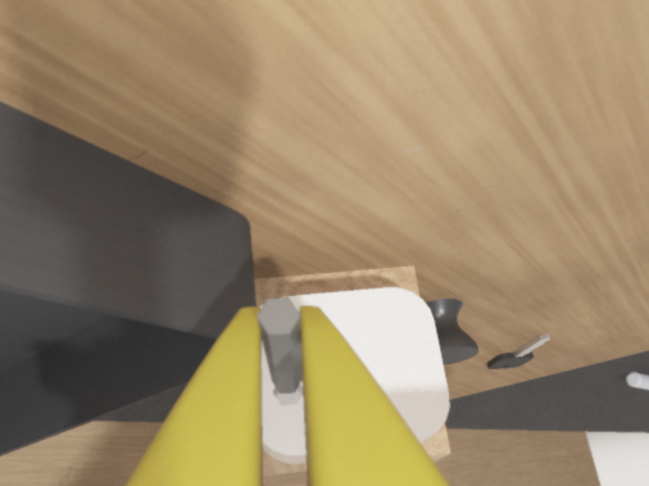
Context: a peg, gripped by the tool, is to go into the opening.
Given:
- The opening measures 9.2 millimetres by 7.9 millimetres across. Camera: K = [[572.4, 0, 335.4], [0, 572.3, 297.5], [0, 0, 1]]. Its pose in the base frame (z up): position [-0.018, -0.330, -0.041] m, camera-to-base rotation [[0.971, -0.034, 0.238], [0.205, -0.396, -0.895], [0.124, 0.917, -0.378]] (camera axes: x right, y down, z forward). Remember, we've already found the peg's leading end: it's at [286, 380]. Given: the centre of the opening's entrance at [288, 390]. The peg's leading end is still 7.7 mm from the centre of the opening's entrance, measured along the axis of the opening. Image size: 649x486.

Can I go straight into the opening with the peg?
Not yet. Twist the peg 3° counterclockwise, as seen from its rear end. Move the peg 0.9 mm down in the image. Then push it straight in.
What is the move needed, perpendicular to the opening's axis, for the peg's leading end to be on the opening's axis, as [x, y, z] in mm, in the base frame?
[0.3, 0.0, 1.0]
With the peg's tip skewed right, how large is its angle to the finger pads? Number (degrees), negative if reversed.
+2
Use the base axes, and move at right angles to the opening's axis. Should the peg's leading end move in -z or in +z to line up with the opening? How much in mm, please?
+z, 1.0 mm
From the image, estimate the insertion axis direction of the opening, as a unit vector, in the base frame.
[0.14, -0.99, 0.00]
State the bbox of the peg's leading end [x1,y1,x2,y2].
[272, 367, 301, 394]
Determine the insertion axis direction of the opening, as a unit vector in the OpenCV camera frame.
[-0.07, 0.39, 0.92]
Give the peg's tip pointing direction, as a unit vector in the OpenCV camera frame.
[-0.05, 0.37, 0.93]
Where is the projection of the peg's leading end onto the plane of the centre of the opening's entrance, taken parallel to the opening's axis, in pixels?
[287, 387]
